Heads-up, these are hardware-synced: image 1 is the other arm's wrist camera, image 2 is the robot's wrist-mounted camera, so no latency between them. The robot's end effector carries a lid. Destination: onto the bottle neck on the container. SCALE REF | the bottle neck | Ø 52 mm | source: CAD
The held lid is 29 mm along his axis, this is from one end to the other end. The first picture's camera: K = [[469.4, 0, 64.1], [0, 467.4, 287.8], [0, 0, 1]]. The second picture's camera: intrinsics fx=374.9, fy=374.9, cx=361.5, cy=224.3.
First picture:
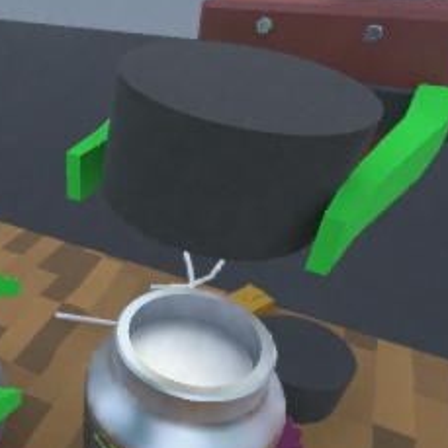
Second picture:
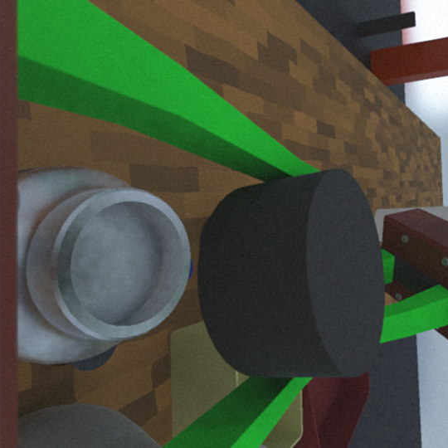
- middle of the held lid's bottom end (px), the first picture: (207, 193)
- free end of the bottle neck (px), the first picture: (193, 335)
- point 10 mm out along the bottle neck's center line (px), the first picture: (198, 312)
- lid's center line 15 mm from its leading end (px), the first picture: (225, 139)
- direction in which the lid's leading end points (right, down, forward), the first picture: [-0.07, 0.73, 0.68]
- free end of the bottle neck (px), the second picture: (135, 262)
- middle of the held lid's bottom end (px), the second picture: (265, 277)
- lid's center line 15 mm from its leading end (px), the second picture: (309, 273)
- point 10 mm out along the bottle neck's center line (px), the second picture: (158, 262)
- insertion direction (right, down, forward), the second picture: [-0.94, 0.03, 0.33]
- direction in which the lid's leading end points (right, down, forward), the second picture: [-0.94, 0.13, 0.32]
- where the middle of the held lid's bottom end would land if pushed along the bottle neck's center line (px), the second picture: (139, 274)
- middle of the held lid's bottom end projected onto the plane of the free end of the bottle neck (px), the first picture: (179, 332)
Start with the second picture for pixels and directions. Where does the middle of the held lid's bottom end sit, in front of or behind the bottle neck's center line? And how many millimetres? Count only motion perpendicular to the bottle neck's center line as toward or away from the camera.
behind, 1.9 mm
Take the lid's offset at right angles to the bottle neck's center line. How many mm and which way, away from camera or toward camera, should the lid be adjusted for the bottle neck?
1.9 mm toward the camera.
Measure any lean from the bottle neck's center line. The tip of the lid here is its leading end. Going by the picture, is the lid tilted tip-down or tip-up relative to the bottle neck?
tip-down
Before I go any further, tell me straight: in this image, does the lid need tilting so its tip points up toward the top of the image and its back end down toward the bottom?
Yes
